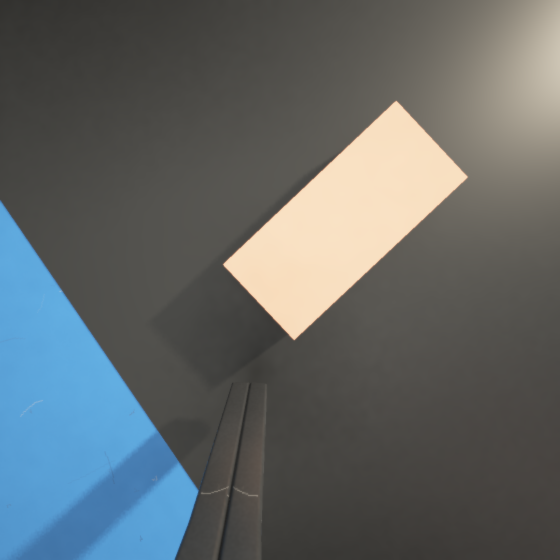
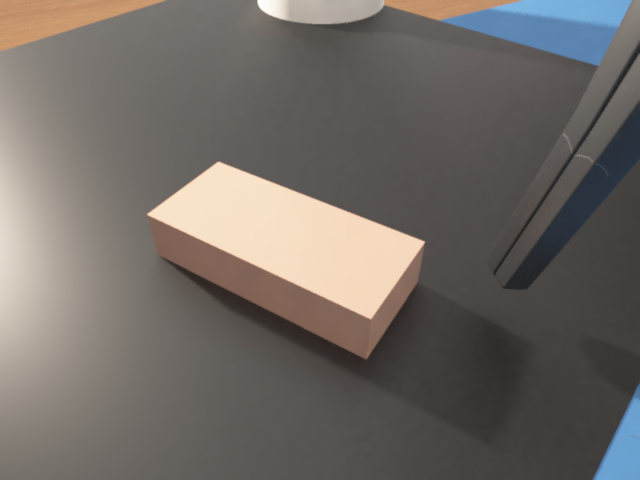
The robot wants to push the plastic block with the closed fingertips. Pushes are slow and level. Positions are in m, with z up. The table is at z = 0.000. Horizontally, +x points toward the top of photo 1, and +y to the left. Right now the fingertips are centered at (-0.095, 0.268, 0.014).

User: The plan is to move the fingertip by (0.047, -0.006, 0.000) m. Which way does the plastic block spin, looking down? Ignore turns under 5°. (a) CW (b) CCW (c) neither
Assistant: a
